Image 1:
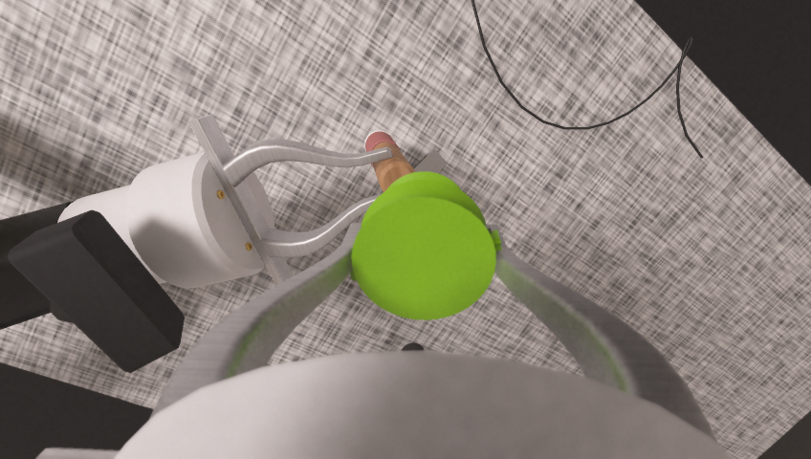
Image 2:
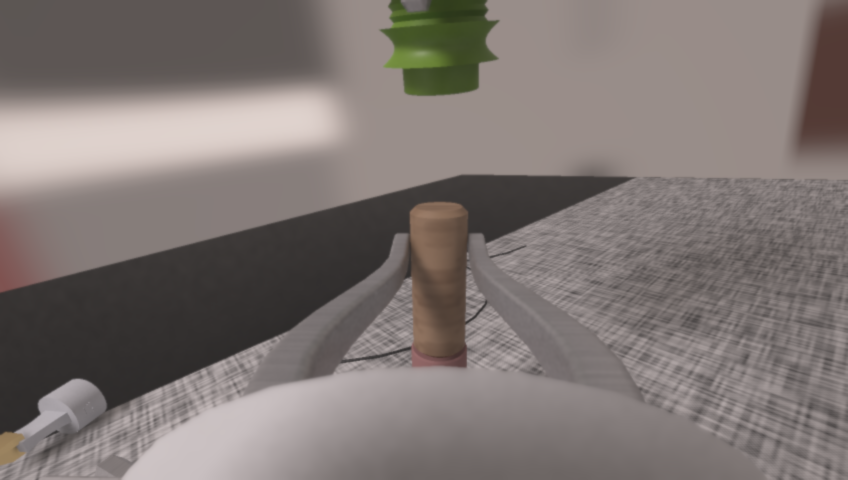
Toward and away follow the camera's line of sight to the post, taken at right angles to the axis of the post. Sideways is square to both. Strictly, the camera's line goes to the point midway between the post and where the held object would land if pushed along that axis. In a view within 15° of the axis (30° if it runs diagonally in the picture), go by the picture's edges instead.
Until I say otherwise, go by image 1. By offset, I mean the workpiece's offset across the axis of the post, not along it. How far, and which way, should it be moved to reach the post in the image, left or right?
4 mm left
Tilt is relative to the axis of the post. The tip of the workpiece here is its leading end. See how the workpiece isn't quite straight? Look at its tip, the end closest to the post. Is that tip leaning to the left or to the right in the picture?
Right
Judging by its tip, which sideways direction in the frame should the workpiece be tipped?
Left
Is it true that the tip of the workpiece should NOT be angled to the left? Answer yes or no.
no
